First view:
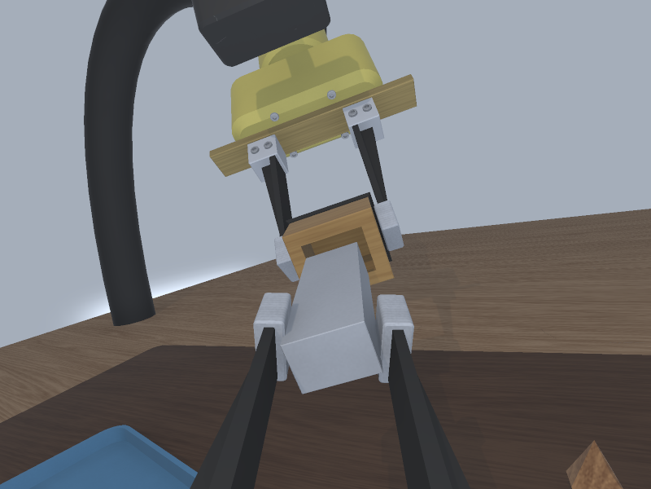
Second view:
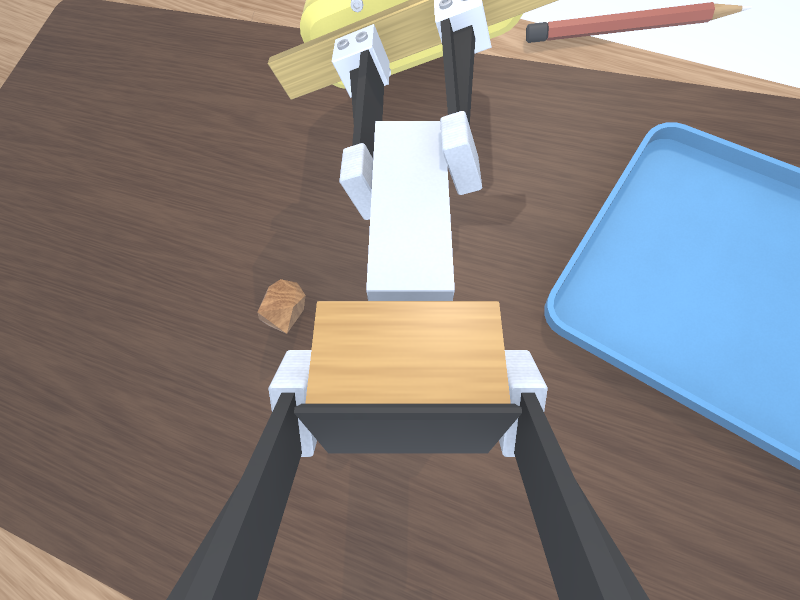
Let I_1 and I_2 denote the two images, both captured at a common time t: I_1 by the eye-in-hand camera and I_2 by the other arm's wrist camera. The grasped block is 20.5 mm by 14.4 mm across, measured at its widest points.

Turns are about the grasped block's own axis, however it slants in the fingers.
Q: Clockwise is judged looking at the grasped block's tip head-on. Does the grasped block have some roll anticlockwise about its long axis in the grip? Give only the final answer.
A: no

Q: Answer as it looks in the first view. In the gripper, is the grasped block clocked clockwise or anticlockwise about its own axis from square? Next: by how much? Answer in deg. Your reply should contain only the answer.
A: 20° anticlockwise

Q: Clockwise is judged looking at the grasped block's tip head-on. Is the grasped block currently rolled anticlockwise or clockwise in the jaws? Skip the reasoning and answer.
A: clockwise

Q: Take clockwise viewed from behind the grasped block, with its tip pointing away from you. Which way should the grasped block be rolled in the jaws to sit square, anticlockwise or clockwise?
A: clockwise
